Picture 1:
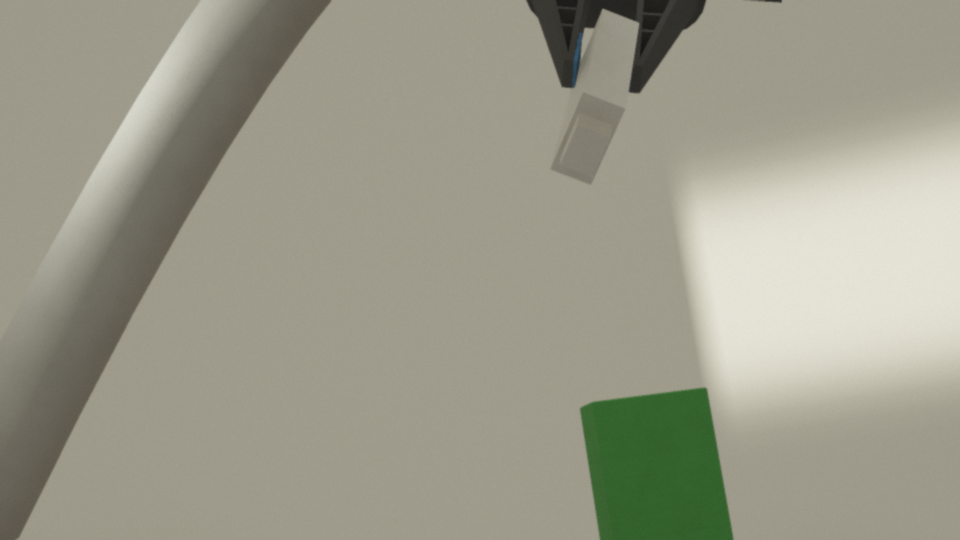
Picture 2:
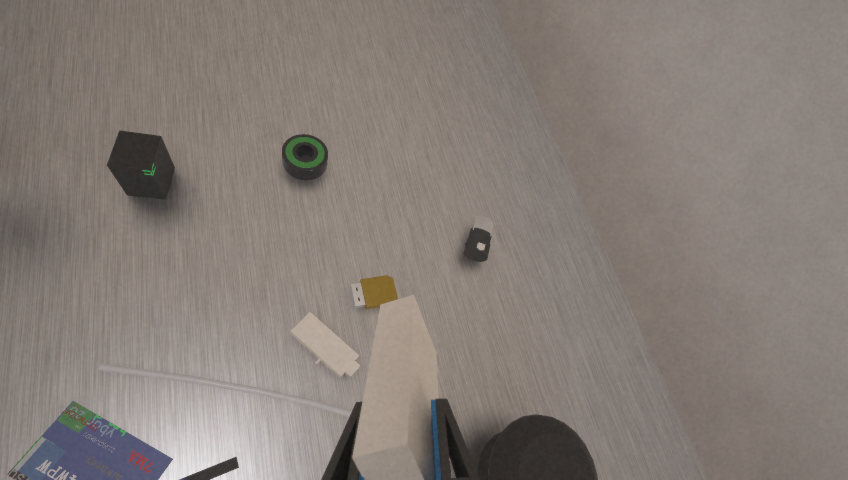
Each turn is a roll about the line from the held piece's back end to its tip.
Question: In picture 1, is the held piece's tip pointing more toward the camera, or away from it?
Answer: Toward
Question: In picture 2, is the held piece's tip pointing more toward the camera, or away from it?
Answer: Away
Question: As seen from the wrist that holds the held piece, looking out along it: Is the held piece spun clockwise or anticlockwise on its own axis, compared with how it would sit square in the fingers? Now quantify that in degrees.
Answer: Anticlockwise, 17.3°
